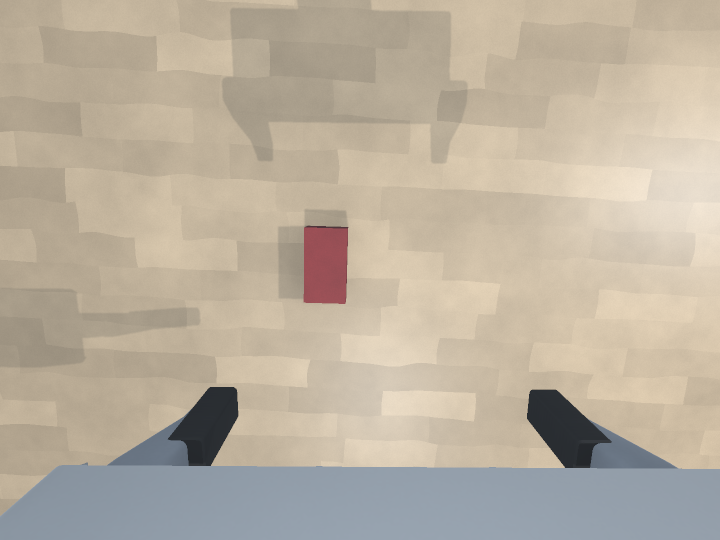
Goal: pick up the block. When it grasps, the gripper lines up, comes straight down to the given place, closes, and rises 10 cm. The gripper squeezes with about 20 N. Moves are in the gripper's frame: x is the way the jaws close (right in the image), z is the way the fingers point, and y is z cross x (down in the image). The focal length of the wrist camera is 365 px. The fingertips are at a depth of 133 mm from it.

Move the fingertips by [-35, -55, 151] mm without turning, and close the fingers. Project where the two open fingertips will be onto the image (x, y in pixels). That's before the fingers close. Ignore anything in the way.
[252, 224] and [394, 226]

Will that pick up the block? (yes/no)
yes

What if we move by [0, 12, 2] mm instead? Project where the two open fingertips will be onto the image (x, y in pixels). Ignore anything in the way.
[241, 428] and [521, 429]

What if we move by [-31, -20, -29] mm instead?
[84, 392] and [469, 395]
